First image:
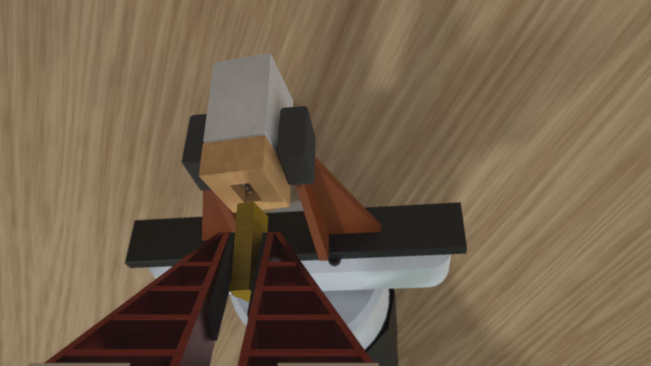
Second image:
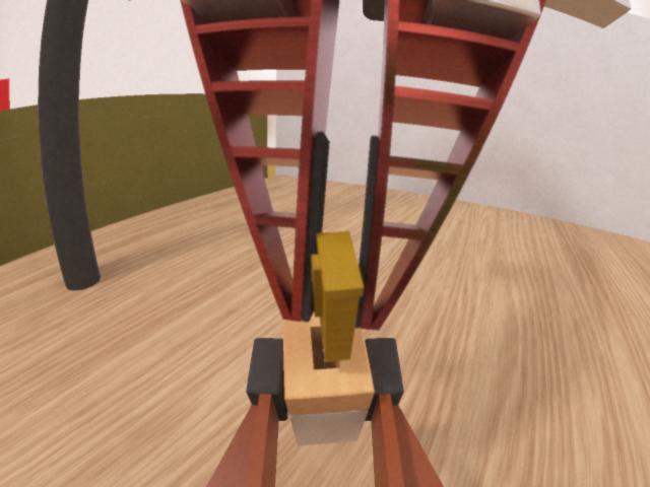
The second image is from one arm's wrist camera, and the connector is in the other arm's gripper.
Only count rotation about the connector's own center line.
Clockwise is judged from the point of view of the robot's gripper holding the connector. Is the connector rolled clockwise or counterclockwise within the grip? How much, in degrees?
counterclockwise, 15°
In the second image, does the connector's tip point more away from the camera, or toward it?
away
